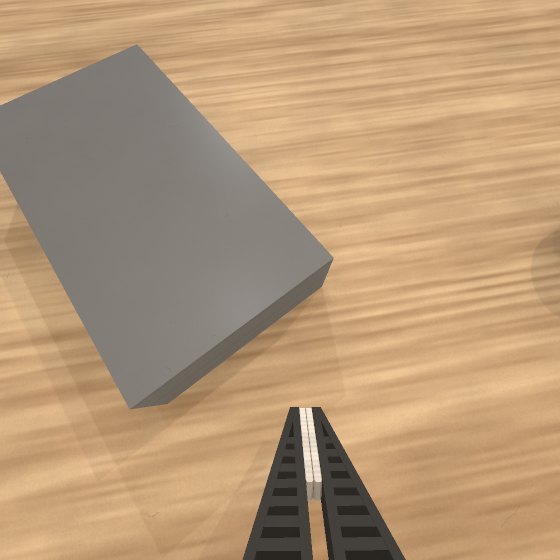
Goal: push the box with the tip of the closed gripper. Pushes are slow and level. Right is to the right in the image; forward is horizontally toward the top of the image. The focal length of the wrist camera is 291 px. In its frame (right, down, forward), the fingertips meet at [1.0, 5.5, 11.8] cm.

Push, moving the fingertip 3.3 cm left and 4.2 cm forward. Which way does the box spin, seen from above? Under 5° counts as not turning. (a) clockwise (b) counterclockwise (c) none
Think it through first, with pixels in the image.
The push goes from [305, 415] to [229, 314].
In the image, it goes mostly up.
The center of mass is at [150, 204].
The push's line passes through the center of mass.
Pushing up, through the center of mass, slides it with almost no turn.
Answer: c

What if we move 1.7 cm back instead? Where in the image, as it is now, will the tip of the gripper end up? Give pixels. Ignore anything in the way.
[306, 465]
